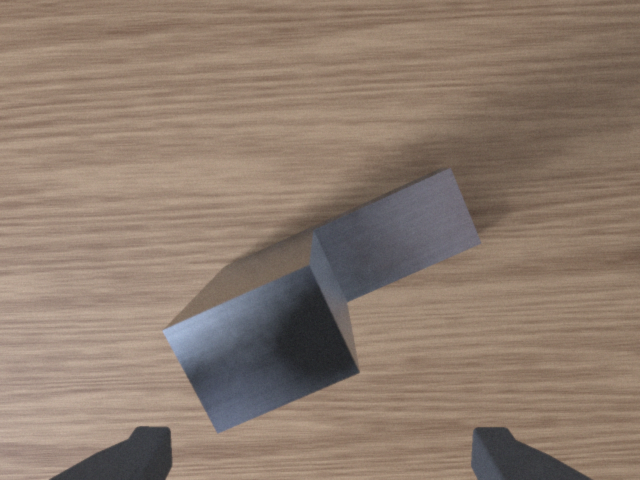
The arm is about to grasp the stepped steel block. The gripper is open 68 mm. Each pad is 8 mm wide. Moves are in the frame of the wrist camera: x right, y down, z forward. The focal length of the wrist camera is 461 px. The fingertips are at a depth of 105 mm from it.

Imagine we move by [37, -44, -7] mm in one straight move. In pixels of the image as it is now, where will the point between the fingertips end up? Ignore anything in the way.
[497, 253]

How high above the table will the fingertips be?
53 mm

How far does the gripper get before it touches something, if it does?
About 15 mm
